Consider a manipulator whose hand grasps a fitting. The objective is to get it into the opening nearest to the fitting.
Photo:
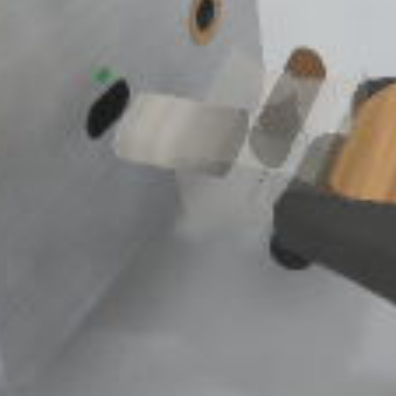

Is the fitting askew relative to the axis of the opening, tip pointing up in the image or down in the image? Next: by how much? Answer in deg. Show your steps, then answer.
Tip at x=131, y=124
30 mm back along its center line: x=332, y=160
If it were straight, that would be at x=326, y=159
The difference has a component of 0.7 px down in the image
At about 7.63 px/mm, that's 0.7 / 7.63 = 0.1 mm
Its tail end leans asin(0.1 / 30) = 0° that way
So: 0 degrees
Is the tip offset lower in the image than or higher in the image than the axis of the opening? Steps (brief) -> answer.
Tip at x=131, y=124, opening at x=108, y=108
Gap along the axis ≈ 5.9 mm
Pushed straight in, it lands at x=95, y=118
Its miss has a component of 11.4 px down in the image
Scale that way ≈ 7.2 px/mm
Offset = 11.4 / 7.2 = 1.6 mm
So: lower
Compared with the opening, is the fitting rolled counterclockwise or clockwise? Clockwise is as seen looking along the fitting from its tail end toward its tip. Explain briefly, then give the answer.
Across its tip, its midline runs from x=114, y=151 to x=147, y=99
Matched to the opening, that would run from x=113, y=145 to x=148, y=104
So it's rolled about 13° counterclockwise
So: counterclockwise
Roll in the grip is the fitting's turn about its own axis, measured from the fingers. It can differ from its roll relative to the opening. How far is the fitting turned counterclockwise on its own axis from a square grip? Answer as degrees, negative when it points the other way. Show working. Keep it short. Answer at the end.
Across its tip, its midline runs from x=114, y=151 to x=147, y=99
Square in the fingers, that would run from x=113, y=145 to x=148, y=104
So it's rolled about 13° counterclockwise
So: 13
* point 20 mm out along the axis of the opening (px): x=232, y=130
